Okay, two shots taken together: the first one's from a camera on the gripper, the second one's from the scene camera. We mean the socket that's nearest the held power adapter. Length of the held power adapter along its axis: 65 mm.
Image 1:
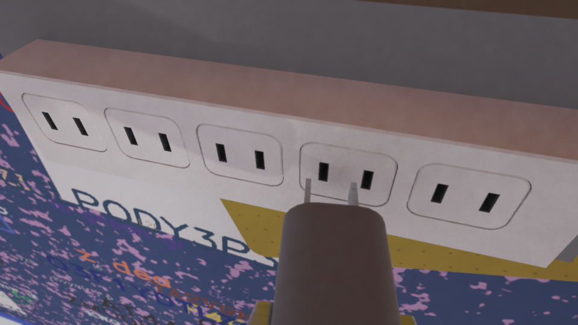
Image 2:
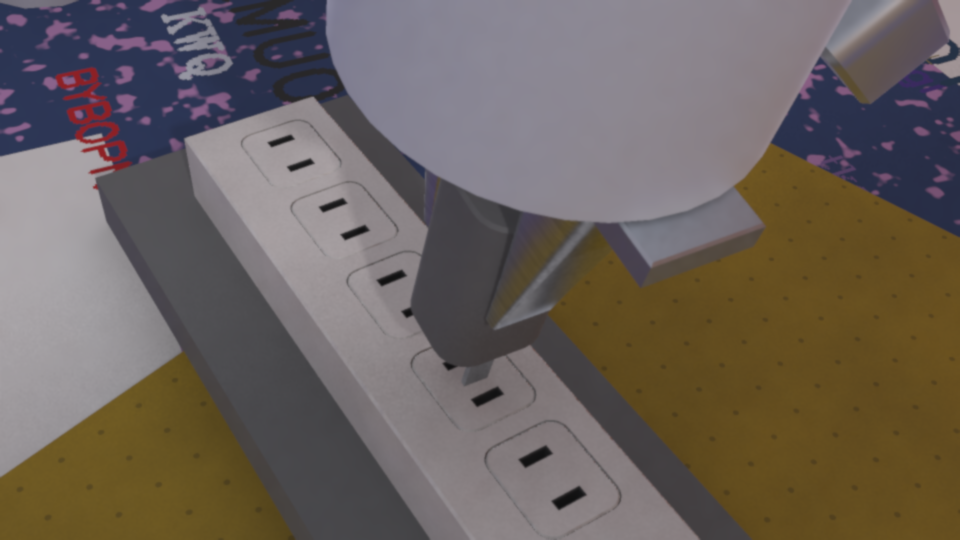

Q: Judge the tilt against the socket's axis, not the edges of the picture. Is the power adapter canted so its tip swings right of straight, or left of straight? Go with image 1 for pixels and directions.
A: Left
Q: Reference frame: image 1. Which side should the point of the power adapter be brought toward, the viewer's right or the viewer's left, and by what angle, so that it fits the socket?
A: The viewer's right, 11°
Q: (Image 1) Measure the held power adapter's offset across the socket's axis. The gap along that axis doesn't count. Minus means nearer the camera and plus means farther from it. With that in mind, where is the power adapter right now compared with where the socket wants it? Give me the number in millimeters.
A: +2 mm
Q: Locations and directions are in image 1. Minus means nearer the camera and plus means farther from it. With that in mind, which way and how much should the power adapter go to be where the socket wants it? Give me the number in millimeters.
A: -2 mm
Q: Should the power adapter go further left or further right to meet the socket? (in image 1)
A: right
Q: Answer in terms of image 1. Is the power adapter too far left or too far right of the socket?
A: left
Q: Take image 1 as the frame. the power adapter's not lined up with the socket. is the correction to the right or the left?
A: to the right
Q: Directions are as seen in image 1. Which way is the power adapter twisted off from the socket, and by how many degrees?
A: Clockwise, 3°
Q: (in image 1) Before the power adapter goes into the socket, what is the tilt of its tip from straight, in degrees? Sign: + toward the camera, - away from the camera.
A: -4°
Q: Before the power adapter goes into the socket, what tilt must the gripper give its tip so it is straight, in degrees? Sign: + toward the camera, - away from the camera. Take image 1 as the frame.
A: +4°
